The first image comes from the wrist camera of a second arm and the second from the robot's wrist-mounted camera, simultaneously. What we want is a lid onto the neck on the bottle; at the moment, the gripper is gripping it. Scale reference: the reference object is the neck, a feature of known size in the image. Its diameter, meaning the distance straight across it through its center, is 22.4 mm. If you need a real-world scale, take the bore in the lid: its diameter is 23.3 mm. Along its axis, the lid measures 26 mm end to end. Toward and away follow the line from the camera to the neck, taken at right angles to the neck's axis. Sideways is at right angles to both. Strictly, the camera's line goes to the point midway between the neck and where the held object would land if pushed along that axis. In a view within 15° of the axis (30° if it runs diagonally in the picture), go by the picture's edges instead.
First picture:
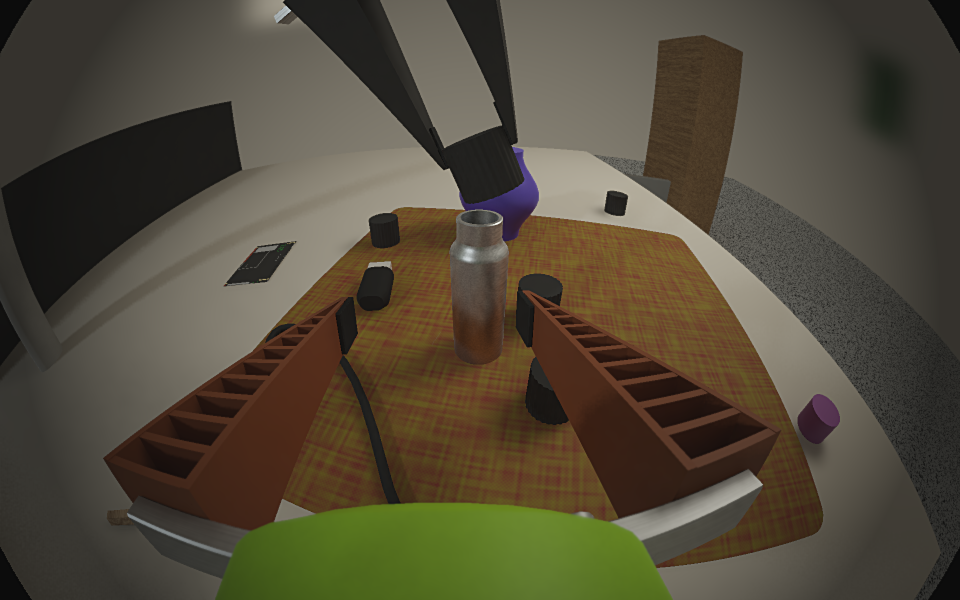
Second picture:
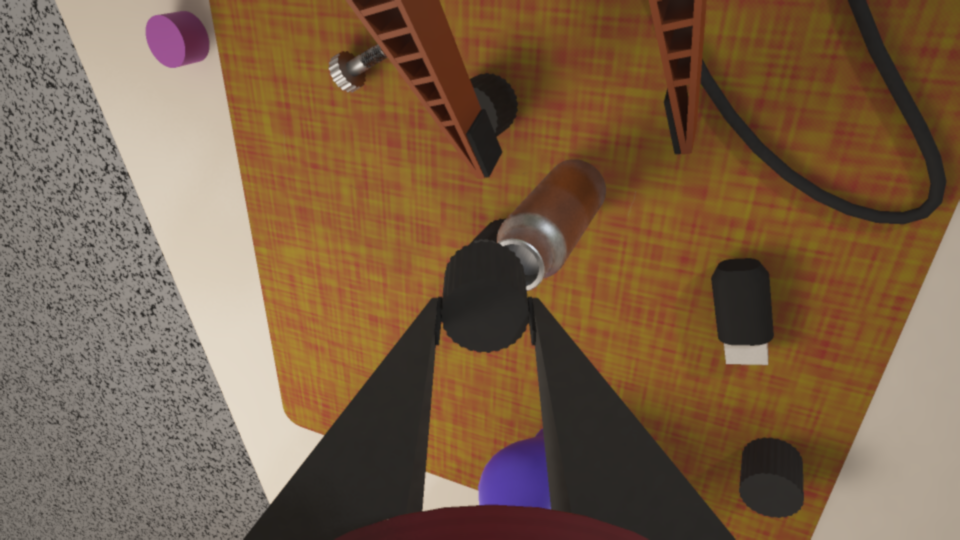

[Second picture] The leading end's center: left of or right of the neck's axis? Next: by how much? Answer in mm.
6.6 mm left
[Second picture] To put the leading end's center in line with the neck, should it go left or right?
right
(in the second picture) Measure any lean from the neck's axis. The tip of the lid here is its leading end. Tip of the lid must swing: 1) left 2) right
2
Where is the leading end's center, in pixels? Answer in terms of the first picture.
(494, 189)
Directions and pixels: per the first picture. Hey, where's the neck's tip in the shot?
(479, 217)
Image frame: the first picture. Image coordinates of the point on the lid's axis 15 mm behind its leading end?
(481, 160)
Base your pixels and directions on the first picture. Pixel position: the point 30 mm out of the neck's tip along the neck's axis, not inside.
(480, 155)
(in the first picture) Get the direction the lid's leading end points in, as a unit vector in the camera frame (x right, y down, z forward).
[0.38, 0.79, 0.48]
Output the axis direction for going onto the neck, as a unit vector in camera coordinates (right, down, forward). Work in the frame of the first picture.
[-0.01, 0.82, 0.58]
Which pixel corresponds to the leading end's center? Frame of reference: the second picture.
(484, 276)
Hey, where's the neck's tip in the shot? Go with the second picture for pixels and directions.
(516, 265)
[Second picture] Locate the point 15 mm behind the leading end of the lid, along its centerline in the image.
(484, 298)
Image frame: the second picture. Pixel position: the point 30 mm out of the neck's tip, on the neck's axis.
(485, 305)
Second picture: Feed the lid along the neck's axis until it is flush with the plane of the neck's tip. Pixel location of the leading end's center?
(499, 259)
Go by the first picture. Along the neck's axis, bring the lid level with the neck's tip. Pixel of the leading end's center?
(493, 219)
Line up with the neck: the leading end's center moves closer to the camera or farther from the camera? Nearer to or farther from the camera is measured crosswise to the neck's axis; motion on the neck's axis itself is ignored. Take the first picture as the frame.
farther
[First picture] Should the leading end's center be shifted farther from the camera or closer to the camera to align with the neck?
farther
